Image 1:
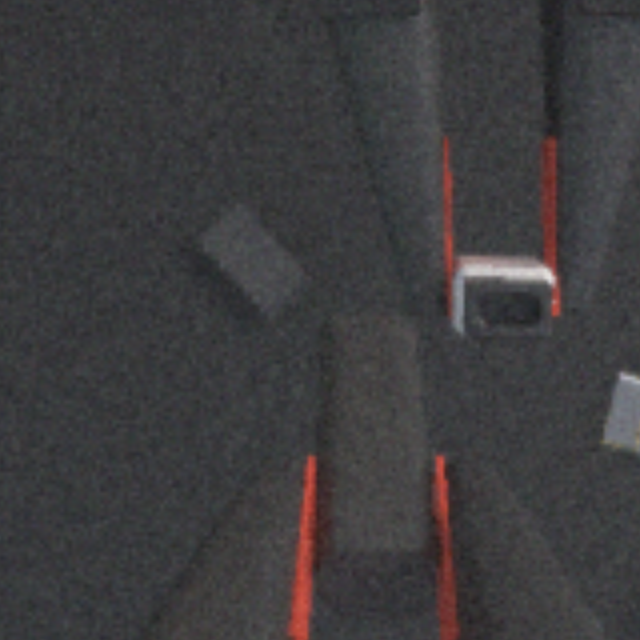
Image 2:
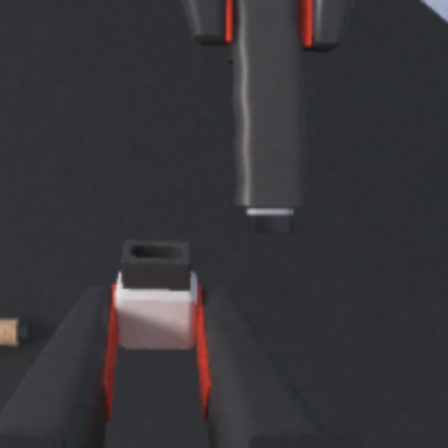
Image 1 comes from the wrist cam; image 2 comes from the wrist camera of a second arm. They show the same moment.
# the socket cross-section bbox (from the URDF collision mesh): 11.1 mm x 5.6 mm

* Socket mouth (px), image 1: (509, 311)
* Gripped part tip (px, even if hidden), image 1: (365, 330)
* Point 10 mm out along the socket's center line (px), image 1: (517, 322)
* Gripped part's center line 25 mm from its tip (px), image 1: (369, 422)
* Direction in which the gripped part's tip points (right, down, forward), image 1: [-0.02, -0.66, 0.75]
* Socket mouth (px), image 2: (156, 250)
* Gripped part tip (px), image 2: (270, 231)
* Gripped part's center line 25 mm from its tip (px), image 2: (269, 117)
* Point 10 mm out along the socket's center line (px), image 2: (157, 208)
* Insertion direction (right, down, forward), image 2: [0.00, 0.81, 0.59]
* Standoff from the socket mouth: 0.4 cm
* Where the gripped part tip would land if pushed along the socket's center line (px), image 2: (268, 247)
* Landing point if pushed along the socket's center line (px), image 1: (365, 325)
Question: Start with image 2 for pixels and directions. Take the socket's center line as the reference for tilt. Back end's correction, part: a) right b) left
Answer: a
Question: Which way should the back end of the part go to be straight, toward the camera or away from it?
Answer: Toward the camera, by 20°.
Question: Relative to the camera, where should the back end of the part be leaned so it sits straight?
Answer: Toward the camera
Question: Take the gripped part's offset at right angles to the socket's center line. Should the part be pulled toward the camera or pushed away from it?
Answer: pulled
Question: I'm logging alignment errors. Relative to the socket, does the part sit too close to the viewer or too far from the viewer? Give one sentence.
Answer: It sits too far from the viewer.
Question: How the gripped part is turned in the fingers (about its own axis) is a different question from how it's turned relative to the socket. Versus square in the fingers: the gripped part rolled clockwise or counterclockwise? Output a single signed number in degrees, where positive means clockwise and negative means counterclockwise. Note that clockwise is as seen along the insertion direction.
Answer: 4
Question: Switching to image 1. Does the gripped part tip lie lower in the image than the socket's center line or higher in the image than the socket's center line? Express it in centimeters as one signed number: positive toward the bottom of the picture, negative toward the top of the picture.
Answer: 0.3
